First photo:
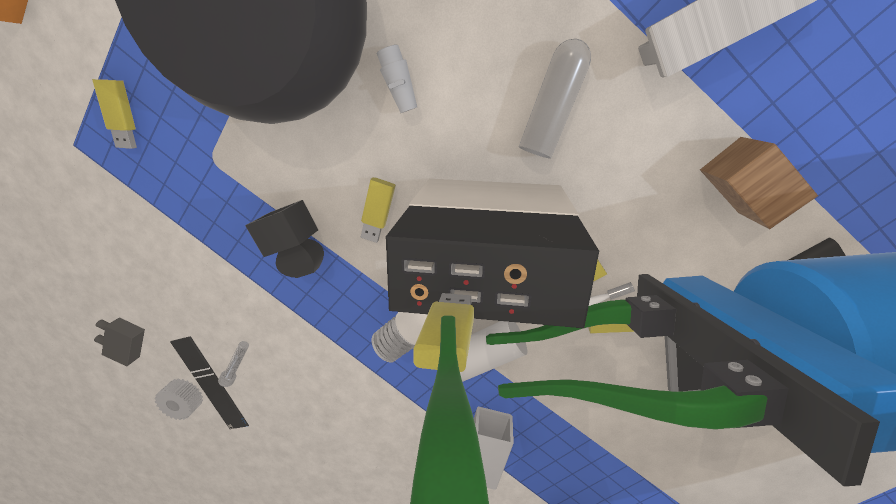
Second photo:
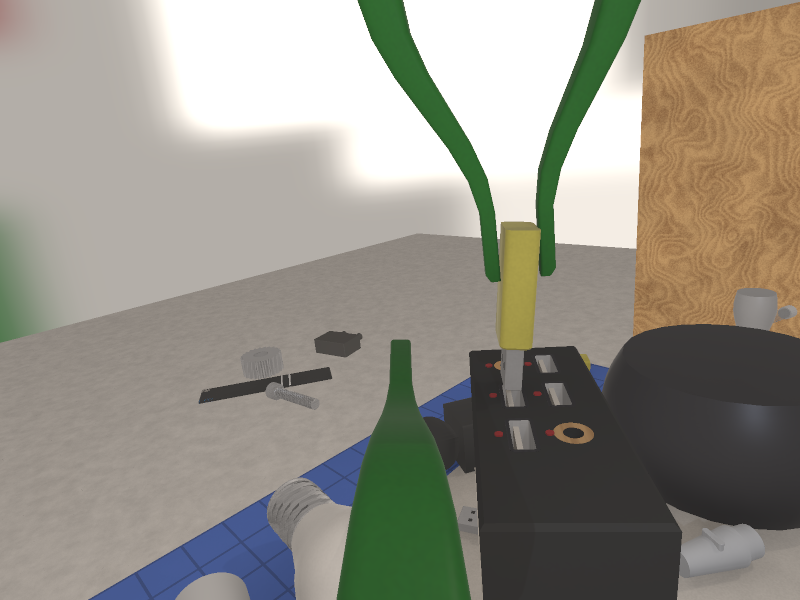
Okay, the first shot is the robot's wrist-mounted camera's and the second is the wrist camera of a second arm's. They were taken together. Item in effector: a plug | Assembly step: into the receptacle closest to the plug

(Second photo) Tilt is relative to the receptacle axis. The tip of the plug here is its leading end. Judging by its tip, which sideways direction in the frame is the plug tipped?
Left

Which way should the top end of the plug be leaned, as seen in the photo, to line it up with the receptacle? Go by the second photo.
Left

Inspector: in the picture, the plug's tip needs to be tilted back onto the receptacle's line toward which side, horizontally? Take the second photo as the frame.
Right

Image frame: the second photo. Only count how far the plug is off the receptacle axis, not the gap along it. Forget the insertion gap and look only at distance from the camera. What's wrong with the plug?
Too far from the camera.

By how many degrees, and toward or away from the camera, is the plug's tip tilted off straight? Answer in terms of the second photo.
1.6 degrees, toward the camera.
